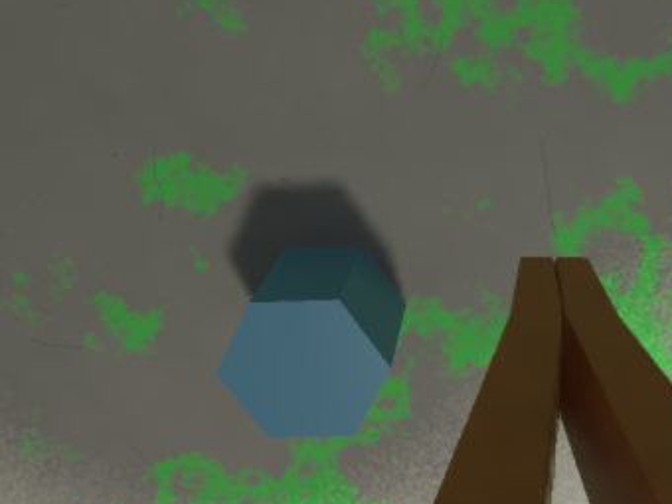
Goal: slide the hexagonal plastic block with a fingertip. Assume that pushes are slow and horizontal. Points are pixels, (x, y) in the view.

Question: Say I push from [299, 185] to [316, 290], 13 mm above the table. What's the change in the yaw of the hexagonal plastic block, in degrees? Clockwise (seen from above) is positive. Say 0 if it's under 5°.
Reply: 0
